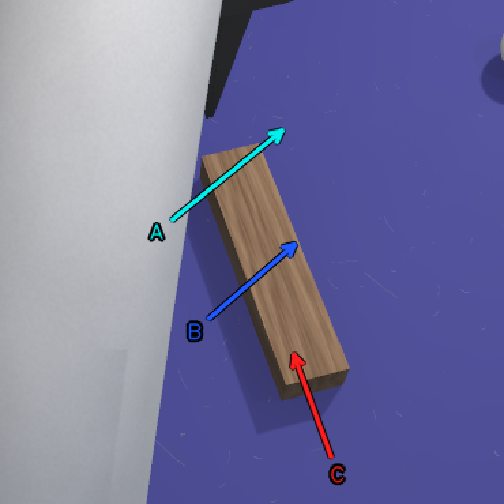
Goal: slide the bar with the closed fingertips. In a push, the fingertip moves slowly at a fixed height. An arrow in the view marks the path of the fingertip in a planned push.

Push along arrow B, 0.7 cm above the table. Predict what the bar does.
It slides along with almost no turn.
